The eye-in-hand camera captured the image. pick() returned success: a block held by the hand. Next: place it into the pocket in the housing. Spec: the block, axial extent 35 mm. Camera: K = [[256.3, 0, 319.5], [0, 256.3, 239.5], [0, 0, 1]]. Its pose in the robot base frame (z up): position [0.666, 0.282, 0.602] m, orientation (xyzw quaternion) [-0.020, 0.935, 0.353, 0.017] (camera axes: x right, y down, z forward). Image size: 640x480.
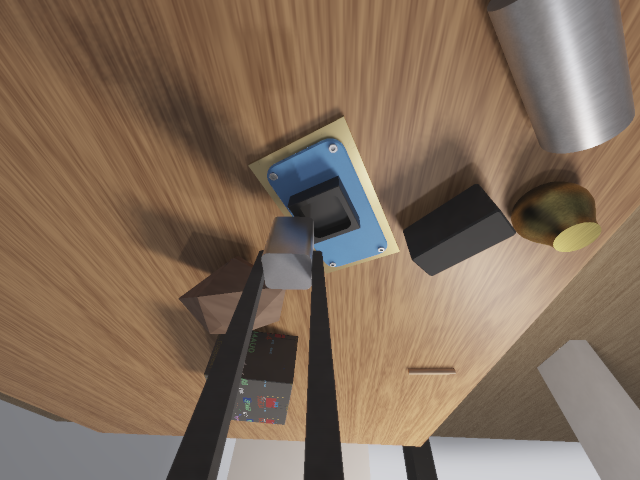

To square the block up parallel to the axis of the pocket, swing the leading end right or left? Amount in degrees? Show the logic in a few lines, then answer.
Leading end at (294, 233)
30 mm back along its center line: (288, 266)
If it were straight, that would be at (287, 270)
The difference has a component of 0.9 px right
At about 1.94 px/mm, that's 0.9 / 1.94 = 0.5 mm
Its rear end leans asin(0.5 / 30) = 1° that way, so its leading end points left
So: 1 degree right
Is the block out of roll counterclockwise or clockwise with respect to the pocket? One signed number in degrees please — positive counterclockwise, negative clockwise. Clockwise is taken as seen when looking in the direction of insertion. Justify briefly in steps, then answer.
Across its leading end, its midline runs from (274, 233) to (314, 234)
Matched to the pocket, that would run from (277, 240) to (311, 226)
So it's rolled about 28° clockwise
So: -28
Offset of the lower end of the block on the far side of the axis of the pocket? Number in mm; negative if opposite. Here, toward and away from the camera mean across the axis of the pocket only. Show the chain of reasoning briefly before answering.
Leading end at (294, 233), pocket at (325, 218)
Gap along the axis ≈ 3.2 mm
Pushed straight in, it lands at (294, 230)
Its miss has a component of 15.9 px farther from the camera
Scale that way ≈ 1.3 px/mm
Offset = 15.9 / 1.3 = 12.2 mm
So: +12.2
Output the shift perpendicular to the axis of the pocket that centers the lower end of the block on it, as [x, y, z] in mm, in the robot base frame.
[-18.2, -10.5, 0.0]
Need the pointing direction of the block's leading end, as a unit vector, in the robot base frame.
[0.03, 0.10, -0.99]
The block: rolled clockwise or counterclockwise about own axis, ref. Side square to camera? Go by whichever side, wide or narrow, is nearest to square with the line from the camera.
Counterclockwise
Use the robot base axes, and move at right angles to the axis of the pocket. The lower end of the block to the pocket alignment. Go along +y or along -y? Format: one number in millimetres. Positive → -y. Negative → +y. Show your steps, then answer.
Move right ≈ 17.1 mm, along [-1.00, 0.10, 0.00]
Move farther from the camera ≈ -12.2 mm, along [0.10, 1.00, 0.00]
y: 17.1 × 0.1 + -12.2 × 1.0 = -10.5 mm
So: +10.5
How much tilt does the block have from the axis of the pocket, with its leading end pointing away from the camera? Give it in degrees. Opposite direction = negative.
+6
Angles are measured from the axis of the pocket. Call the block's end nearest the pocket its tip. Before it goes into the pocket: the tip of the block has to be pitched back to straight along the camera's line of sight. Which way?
Toward the lens
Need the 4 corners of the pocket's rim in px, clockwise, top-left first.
(295, 209), (335, 192), (353, 226), (315, 239)
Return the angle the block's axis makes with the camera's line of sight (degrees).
35
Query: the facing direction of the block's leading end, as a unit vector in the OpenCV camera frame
[0.02, -0.58, 0.81]
